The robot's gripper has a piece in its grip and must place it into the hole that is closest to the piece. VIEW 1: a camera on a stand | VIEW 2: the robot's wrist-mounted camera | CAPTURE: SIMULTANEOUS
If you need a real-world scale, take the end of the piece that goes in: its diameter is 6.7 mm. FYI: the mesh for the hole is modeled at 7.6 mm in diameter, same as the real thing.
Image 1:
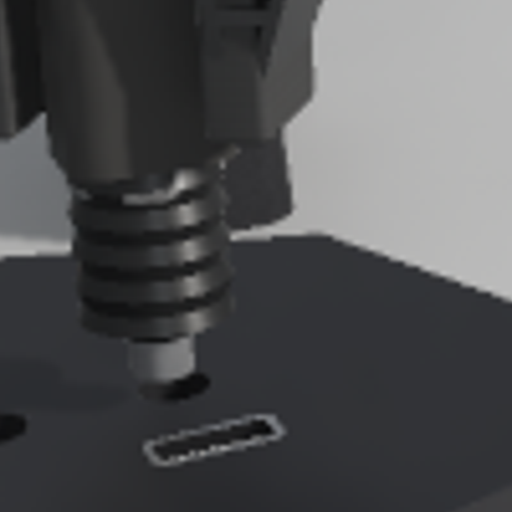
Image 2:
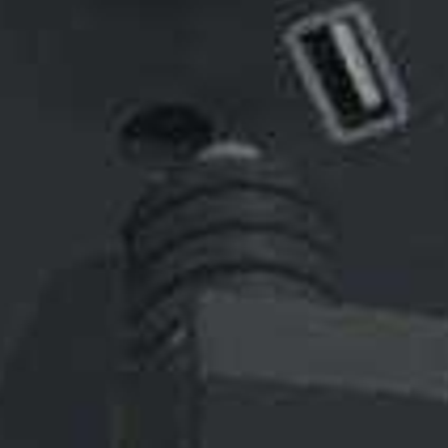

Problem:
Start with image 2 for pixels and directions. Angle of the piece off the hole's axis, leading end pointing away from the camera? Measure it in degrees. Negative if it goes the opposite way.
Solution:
3
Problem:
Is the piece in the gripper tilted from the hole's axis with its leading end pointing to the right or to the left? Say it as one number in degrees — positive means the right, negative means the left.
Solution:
4
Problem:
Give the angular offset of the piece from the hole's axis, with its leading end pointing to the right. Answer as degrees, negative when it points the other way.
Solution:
4
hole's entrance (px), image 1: (174, 385)
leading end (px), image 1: (162, 370)
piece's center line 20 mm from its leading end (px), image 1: (145, 185)
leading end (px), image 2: (228, 173)
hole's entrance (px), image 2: (165, 140)
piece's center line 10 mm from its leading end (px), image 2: (235, 271)
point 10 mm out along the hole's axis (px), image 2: (180, 238)
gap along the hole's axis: 4 mm
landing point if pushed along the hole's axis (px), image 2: (221, 138)
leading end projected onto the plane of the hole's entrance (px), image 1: (167, 403)
